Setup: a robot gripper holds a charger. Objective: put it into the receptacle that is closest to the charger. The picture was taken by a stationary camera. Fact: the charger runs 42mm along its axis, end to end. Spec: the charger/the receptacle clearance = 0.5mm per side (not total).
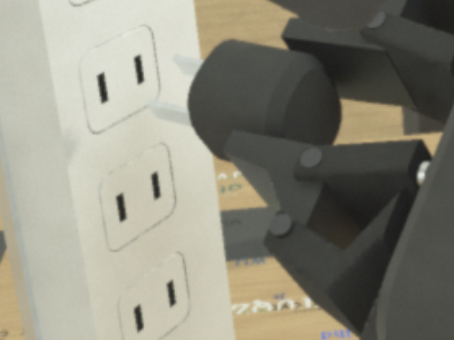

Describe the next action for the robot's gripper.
Roll the charger 34° clockwise, as seen from its back end. Then slide it straight in.
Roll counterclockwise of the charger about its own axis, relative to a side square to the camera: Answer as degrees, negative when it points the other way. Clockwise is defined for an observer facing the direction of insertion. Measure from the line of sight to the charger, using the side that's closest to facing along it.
-26
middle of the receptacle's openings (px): (121, 78)
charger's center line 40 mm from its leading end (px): (307, 117)
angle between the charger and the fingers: 3°
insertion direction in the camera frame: [-0.88, -0.13, 0.46]
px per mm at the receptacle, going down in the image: 4.2
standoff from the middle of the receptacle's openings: 13.6 mm
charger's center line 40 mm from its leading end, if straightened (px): (307, 111)
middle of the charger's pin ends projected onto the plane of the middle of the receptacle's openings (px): (120, 77)
